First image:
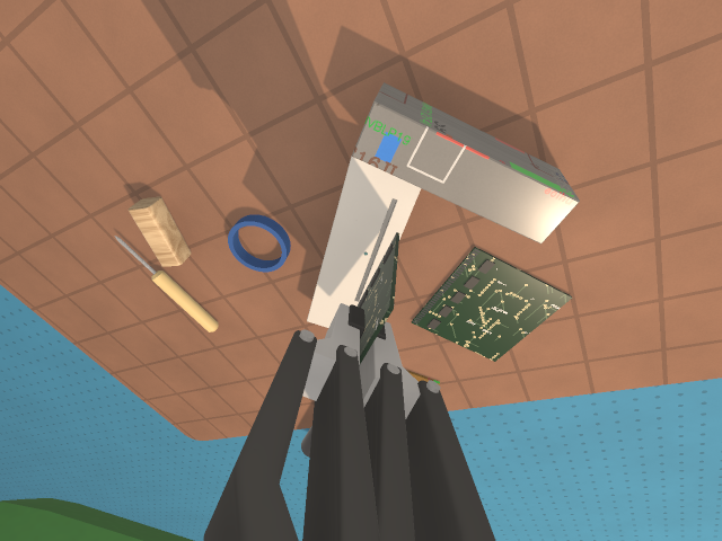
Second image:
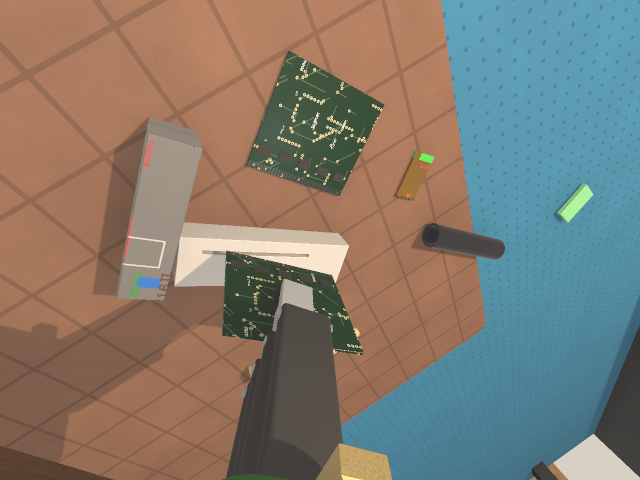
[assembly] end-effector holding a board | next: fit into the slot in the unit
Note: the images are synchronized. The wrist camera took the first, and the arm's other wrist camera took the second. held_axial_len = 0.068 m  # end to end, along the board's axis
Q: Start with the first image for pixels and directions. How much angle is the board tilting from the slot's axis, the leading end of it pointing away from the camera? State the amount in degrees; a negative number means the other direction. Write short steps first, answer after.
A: If it were straight, the board would be seen about 41° from end-on
It's seen about 31° from end-on
Its rear end leans 41 - 31 = 10° towards the camera, so its leading end points away from the camera
Answer: 10
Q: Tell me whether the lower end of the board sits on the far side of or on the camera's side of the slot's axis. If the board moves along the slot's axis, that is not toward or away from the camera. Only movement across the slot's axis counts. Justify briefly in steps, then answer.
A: The first image: leading end at (368,288), slot at (373,256)
The second image: leading end at (282,264), slot at (259,254)
Let g be the gap along the axis, d the offset away from the first image's camera, and s the offset to the right in the first image
s ≈ 1.0 mm
In the first image it looks 17.4 mm out along the axis: 0.59 g + 0.81 d = 17.4
In the second image it looks 10.4 mm across the axis (right is positive): 0.91 d + 0.41 s = 10.4
Solving: g = 14.4 mm, d = 11.0 mm
Answer: Far side
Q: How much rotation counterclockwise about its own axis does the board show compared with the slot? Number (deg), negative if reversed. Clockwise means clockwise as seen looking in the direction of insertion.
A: -7
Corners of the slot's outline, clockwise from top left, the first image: (391,199), (396,201), (358,301), (354,300)
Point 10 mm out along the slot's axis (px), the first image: (370,266)
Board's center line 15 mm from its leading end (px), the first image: (364,303)
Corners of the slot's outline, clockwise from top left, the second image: (203,250), (308,254), (307,257), (203,254)
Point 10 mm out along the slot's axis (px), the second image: (263,262)
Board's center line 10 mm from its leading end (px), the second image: (284,273)
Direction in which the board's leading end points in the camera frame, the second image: [-0.21, -0.50, 0.84]
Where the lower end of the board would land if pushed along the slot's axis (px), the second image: (275,252)
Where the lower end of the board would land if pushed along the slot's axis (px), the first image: (371,271)
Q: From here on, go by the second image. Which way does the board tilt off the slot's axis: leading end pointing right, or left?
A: Right
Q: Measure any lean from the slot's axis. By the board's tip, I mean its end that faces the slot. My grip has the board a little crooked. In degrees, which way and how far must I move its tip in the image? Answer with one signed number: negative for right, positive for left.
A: 9°
